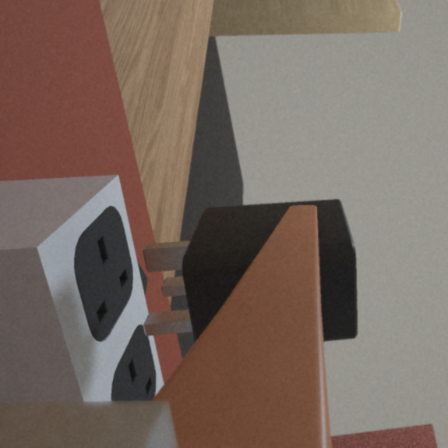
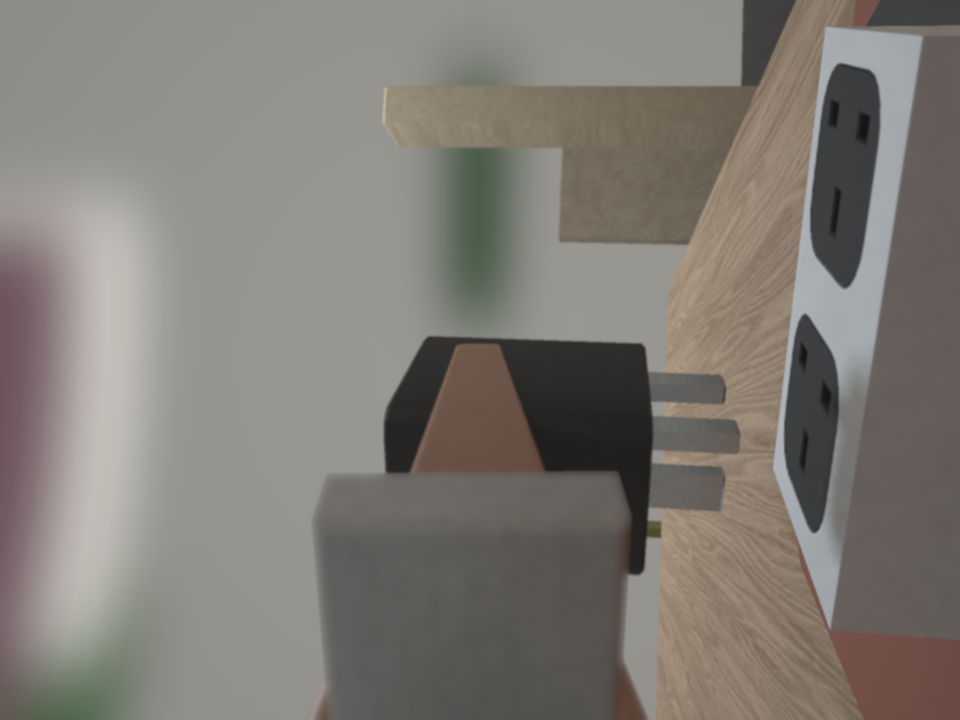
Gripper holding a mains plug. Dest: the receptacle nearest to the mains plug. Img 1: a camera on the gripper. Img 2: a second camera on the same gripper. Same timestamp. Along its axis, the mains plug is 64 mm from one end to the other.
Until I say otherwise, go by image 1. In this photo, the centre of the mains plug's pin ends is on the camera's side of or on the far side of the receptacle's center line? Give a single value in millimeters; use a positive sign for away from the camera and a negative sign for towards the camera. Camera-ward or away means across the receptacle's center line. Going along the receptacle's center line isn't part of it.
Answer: -13.2
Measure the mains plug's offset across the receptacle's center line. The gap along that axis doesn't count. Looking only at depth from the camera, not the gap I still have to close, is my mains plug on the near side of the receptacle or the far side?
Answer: It's on the near side.
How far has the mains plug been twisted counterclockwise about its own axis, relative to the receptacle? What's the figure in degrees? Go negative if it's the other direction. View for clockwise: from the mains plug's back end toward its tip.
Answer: 0
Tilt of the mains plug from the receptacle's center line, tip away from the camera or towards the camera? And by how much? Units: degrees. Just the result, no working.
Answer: 0°
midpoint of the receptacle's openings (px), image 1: [108, 270]
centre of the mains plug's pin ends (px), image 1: [150, 279]
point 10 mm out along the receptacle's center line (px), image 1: [138, 268]
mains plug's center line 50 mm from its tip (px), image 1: [307, 266]
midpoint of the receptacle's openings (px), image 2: [807, 419]
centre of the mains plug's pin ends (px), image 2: [726, 455]
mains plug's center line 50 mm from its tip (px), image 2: [475, 443]
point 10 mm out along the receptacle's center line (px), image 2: [758, 416]
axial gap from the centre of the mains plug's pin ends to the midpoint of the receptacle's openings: 17.8 mm
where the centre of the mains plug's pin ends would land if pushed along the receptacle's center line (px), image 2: [820, 460]
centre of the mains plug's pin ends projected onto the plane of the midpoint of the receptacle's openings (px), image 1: [91, 284]
